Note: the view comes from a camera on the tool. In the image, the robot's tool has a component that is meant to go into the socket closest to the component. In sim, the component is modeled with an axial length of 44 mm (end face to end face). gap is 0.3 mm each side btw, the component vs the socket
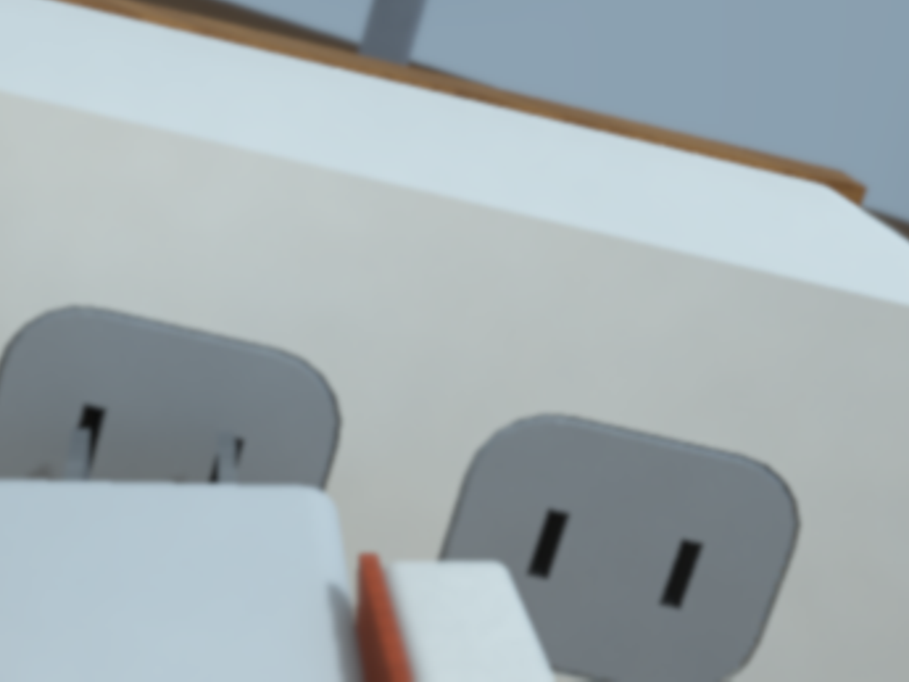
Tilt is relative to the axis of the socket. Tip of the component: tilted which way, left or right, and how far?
2.4° to the right
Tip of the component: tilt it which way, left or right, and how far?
2.4° to the left
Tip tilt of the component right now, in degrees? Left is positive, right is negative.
-2.4°
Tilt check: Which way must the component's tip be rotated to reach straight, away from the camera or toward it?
The tip must be rotated 2.0° away from the camera.
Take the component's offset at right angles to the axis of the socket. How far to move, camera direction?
0.7 mm away from the camera.
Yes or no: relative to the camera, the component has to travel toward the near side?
No
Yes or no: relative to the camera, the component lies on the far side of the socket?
No
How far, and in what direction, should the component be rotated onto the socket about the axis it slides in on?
13.7 degrees clockwise
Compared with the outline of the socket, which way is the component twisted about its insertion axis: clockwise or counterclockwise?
It's twisted counterclockwise.
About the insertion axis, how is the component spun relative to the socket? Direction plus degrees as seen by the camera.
CCW 13.7°
